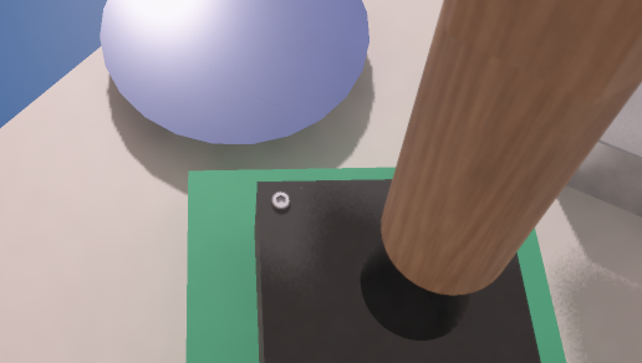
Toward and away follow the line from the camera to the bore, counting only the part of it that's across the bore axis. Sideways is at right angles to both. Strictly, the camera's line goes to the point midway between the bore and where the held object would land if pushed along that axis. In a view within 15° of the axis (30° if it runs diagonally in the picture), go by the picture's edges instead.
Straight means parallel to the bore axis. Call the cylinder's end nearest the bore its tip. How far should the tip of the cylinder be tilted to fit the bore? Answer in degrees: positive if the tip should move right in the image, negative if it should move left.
-2°

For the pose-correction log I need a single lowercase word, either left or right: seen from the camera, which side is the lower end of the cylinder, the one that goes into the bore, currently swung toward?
right

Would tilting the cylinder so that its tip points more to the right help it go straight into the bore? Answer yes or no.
no

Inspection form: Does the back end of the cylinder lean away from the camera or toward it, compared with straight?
The back end leans 2° toward the camera.

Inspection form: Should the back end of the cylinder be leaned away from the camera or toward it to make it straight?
The back end should be leaned 2° away from the camera.

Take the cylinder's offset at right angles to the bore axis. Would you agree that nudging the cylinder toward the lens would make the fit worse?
Yes

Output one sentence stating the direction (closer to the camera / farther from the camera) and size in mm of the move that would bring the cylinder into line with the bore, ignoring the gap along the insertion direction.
Move it 1 mm farther from the camera.

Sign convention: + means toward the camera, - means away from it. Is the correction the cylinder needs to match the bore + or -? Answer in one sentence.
The correction is -.
